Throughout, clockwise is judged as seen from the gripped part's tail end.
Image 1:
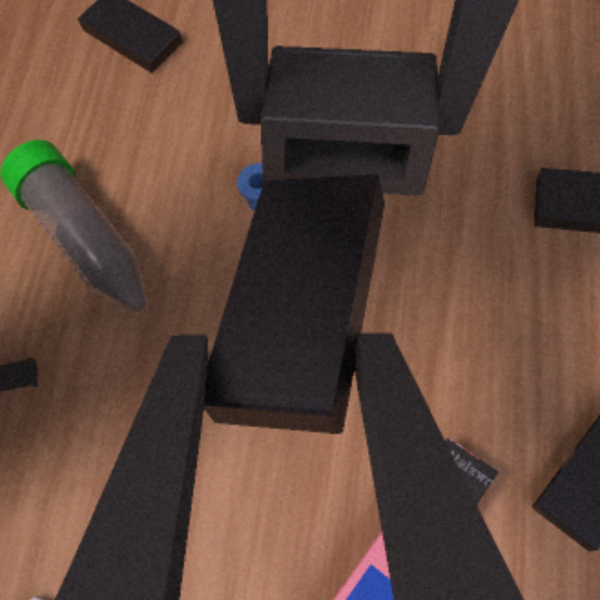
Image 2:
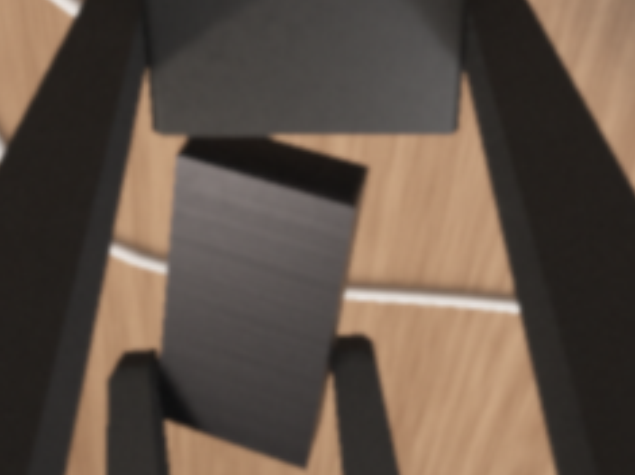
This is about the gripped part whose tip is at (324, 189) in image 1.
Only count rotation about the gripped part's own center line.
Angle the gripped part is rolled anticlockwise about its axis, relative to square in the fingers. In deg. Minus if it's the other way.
+16
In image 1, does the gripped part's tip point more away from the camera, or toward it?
away
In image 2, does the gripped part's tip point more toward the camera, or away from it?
toward
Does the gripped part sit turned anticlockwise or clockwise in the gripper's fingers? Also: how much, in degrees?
anticlockwise, 16 deg
